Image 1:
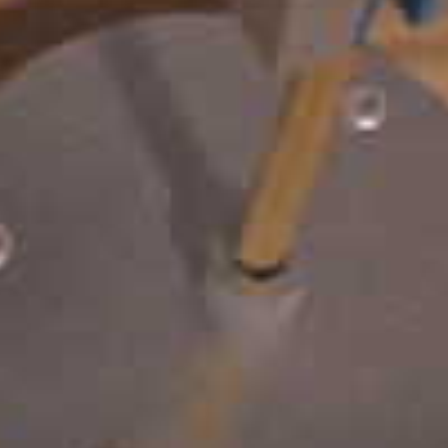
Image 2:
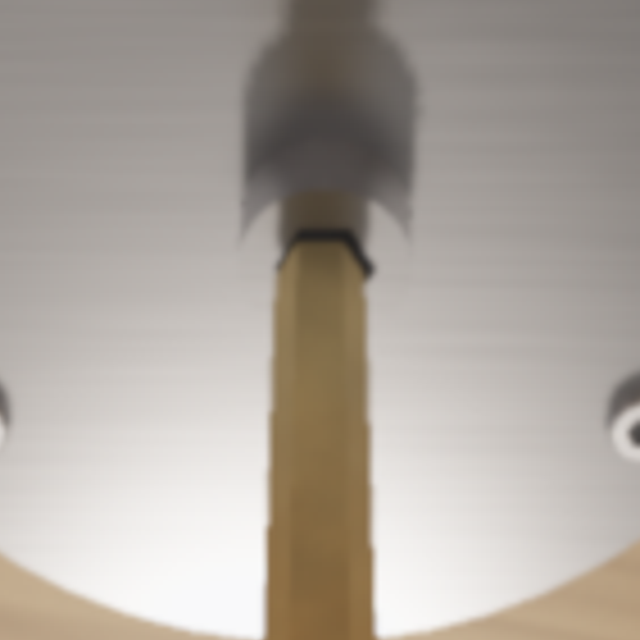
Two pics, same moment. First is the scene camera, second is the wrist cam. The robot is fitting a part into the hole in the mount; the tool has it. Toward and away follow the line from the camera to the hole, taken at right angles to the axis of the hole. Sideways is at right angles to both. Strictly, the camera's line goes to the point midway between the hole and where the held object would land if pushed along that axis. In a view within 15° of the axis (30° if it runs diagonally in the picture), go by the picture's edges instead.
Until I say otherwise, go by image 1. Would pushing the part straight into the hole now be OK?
Yes. It's lined up and straight, so push it straight in.
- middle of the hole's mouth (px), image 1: (259, 255)
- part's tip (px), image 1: (258, 250)
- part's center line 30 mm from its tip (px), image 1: (307, 114)
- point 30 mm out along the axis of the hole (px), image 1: (308, 120)
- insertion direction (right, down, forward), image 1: [-0.02, 0.60, 0.80]
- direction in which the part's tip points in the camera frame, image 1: [-0.03, 0.60, 0.80]
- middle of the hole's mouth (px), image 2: (324, 269)
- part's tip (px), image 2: (320, 275)
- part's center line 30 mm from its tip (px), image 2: (319, 572)
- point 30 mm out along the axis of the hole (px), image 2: (323, 561)
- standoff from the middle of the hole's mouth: 1.1 mm
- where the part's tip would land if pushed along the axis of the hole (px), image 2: (320, 266)
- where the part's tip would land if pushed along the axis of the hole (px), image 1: (256, 255)
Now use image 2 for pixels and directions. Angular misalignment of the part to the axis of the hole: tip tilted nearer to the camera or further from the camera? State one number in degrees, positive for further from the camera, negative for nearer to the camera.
0
